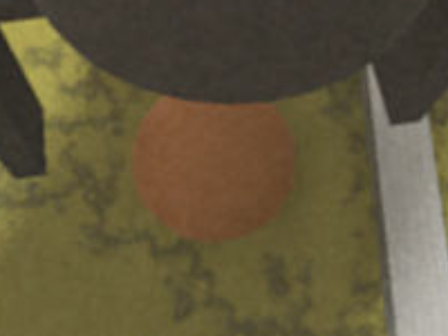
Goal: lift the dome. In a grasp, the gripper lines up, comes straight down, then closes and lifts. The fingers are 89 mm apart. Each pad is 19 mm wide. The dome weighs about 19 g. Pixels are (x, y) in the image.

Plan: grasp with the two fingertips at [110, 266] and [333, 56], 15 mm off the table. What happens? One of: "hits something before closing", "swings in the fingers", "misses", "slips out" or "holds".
slips out
